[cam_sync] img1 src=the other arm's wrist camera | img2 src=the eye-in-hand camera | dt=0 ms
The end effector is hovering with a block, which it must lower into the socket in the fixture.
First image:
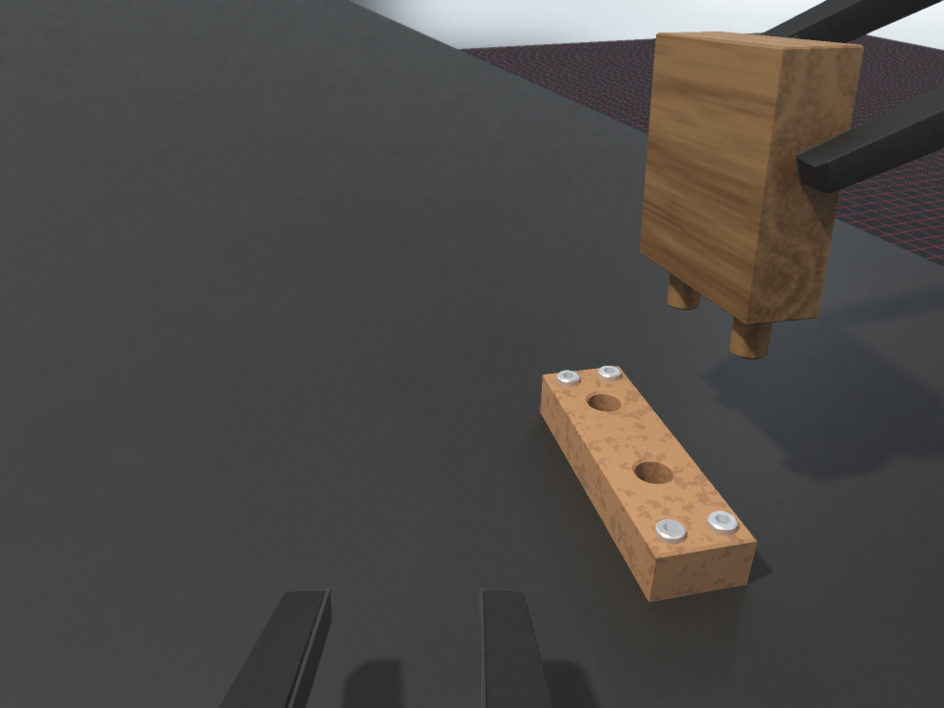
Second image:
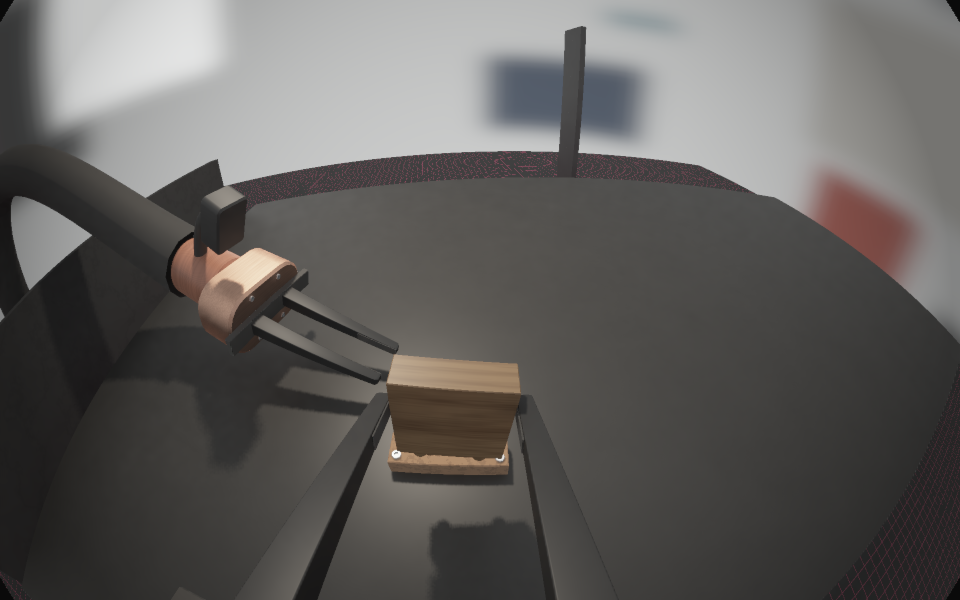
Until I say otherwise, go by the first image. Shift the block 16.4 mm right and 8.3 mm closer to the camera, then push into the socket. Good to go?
Not yet. That move goes the wrong way. Tilt the block's upper end 3° right and 5° closer to the camera, pivoting on its tip. Shift the block 16.4 mm left and 8.3 mm closer to the camera. Then guide it straight in.

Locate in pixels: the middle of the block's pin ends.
(713, 327)

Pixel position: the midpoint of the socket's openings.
(627, 433)

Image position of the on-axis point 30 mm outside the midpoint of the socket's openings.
(641, 327)

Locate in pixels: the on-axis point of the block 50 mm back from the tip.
(738, 111)

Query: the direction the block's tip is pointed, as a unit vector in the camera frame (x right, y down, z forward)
[0.01, 0.91, 0.40]

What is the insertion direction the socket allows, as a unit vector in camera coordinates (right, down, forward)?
[-0.02, 0.87, 0.49]

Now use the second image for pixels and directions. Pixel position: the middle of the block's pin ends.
(449, 453)

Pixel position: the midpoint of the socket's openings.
(455, 450)

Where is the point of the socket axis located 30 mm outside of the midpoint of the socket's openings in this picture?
(452, 424)

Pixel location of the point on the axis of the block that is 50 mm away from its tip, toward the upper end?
(453, 396)

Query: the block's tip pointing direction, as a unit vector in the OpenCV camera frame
[-0.10, 0.81, 0.58]

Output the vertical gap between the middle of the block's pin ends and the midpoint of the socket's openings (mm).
28.6 mm

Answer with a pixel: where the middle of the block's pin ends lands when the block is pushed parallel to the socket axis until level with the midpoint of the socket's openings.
(452, 475)

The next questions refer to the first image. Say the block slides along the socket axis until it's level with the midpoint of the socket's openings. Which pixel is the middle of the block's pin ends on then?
(696, 426)
